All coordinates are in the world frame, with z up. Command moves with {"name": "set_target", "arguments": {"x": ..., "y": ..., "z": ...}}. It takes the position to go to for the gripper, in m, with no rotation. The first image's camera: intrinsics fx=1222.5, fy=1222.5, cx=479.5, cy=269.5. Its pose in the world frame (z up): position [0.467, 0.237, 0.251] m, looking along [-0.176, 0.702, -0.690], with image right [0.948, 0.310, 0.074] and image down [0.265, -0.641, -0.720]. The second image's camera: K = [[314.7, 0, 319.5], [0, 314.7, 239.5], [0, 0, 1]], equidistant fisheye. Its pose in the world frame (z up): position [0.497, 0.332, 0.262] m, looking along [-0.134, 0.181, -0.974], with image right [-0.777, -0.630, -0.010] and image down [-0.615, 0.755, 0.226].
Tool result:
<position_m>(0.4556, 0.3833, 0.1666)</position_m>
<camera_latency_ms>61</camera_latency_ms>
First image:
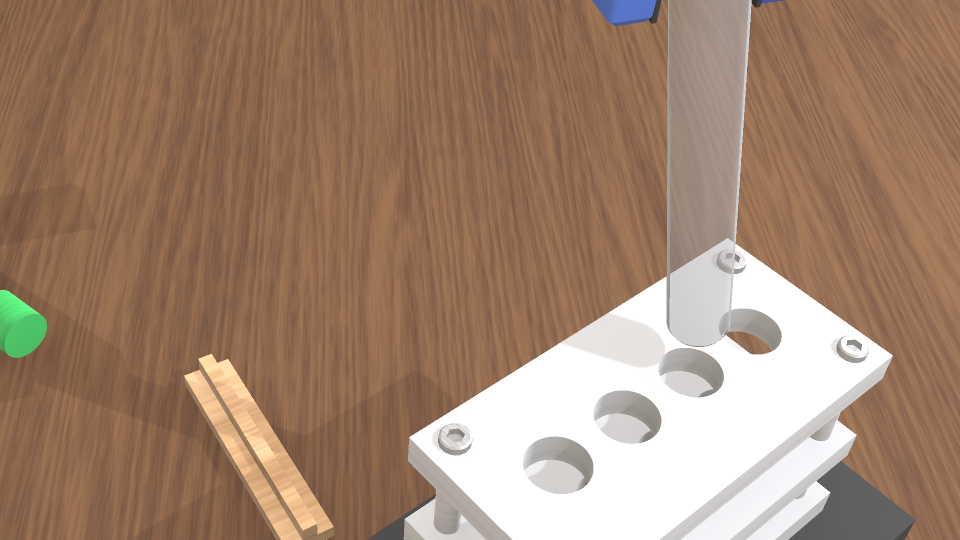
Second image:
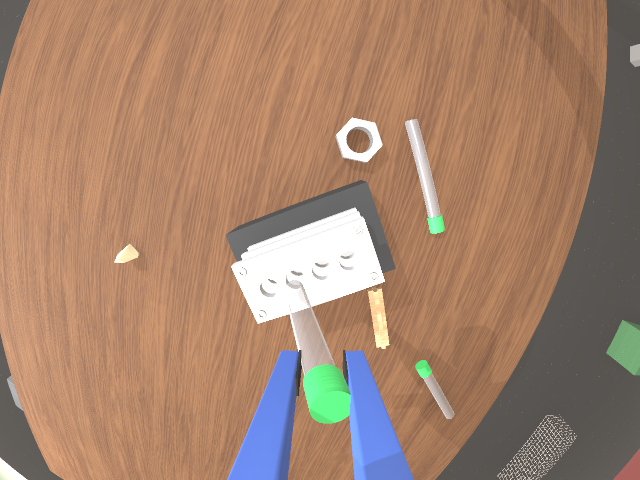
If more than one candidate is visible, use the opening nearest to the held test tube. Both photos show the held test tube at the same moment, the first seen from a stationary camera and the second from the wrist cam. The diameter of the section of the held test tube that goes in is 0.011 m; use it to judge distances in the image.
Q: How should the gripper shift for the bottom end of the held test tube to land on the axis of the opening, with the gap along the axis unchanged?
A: {"name": "set_target", "arguments": {"x": 0.4567, "y": 0.3821, "z": 0.1666}}
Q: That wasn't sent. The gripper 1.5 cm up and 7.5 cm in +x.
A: {"name": "set_target", "arguments": {"x": 0.5306, "y": 0.3833, "z": 0.1816}}
